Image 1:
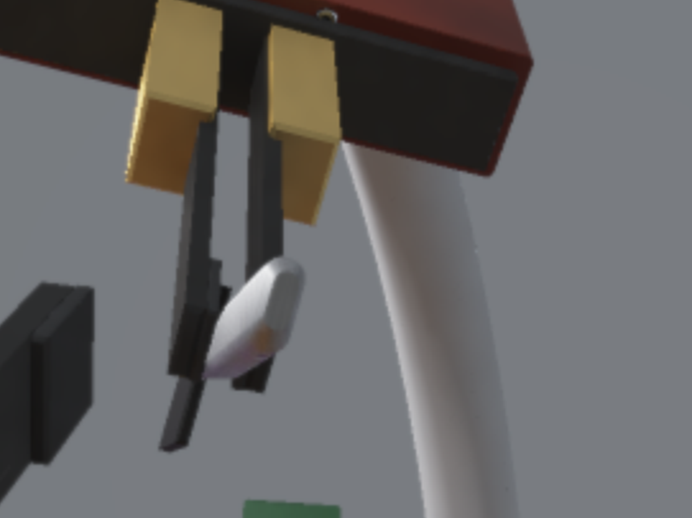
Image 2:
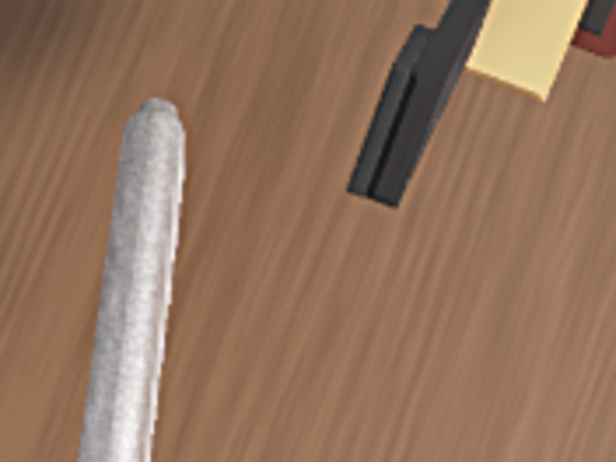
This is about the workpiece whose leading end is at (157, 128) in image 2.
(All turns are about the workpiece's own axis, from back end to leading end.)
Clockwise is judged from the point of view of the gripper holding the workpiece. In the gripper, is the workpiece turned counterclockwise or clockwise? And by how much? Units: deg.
counterclockwise, 5°
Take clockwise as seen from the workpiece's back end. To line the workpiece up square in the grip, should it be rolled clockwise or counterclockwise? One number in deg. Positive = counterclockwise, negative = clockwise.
-5
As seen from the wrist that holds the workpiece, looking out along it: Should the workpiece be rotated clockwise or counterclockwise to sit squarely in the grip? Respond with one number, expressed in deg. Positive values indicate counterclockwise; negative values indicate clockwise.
-5
